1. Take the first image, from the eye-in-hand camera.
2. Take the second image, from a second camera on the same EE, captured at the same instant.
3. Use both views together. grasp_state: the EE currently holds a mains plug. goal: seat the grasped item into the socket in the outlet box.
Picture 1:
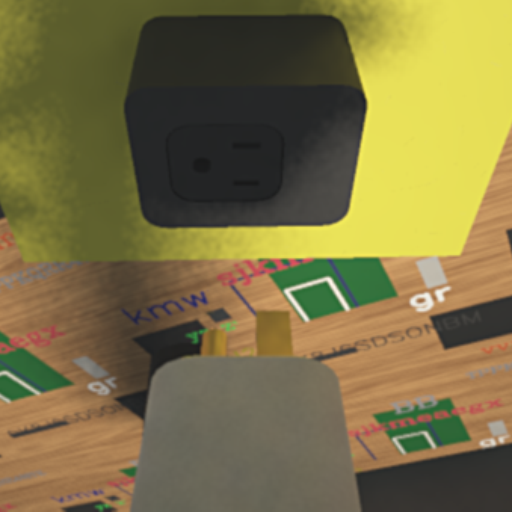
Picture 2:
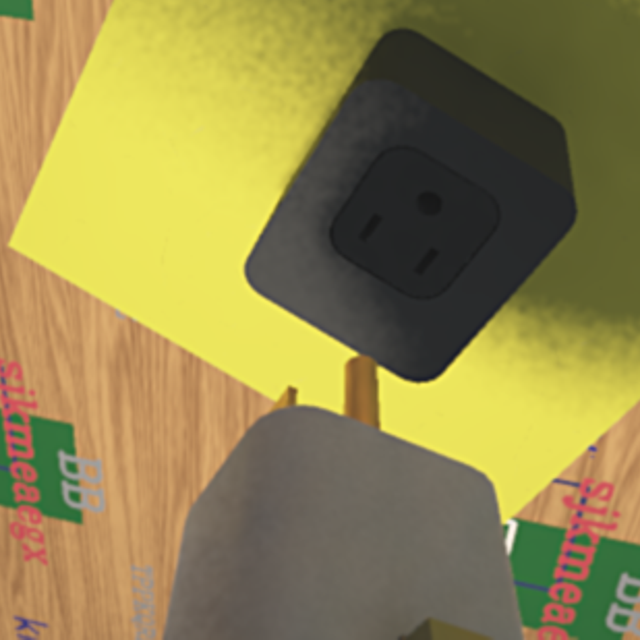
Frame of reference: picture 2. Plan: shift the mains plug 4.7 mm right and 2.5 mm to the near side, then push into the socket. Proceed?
No. Swing the mains plug's rear end 12° left and 3° to the near side, pivoting on its tip. Then make that move, and push it straight in.
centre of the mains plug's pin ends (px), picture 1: (245, 335)
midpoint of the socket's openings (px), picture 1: (225, 165)
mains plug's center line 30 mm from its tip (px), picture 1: (245, 489)
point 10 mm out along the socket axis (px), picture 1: (225, 194)
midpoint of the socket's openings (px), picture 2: (412, 226)
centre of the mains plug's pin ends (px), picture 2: (339, 391)
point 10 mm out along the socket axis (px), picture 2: (406, 254)
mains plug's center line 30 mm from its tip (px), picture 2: (338, 602)
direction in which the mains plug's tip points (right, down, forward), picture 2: [0.00, -0.50, 0.87]
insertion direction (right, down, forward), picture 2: [0.19, -0.42, 0.89]
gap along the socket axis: 44.9 mm
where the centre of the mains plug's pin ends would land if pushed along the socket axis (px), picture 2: (385, 230)
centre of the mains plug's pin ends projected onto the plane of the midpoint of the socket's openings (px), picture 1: (241, 175)
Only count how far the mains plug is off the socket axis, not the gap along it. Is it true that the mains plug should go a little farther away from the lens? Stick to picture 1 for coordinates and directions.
No
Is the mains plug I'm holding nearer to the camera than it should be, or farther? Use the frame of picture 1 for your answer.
It's farther than it should be.
